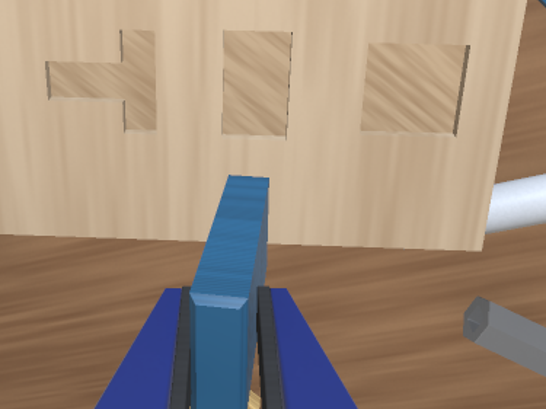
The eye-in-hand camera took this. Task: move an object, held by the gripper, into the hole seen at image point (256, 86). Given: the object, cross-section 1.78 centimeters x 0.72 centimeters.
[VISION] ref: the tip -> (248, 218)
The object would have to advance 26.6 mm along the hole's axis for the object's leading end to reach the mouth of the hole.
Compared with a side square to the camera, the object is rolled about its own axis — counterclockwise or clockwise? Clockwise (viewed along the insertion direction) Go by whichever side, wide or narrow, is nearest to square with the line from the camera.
Counterclockwise

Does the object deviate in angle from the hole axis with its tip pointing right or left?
Right

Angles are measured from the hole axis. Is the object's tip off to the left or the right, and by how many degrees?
The right, 6°

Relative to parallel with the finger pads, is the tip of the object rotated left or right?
Right

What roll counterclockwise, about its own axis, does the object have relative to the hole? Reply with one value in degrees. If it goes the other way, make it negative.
1

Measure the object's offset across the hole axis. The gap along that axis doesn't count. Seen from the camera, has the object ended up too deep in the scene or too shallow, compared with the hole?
Too deep

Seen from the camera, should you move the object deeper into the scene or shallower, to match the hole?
Shallower

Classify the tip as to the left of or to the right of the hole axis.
Left

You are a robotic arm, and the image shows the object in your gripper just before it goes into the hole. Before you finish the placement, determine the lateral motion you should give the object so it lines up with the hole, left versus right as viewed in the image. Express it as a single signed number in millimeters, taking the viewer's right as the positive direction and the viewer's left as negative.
+2.0 mm

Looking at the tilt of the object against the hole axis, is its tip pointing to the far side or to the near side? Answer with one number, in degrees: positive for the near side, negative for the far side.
-4

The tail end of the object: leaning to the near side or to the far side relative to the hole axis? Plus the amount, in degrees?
Near side, 4°
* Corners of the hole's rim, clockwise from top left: (223, 30), (292, 31), (286, 140), (221, 138)
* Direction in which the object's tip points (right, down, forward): [0.14, -0.25, 0.96]
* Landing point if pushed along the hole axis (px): (248, 154)
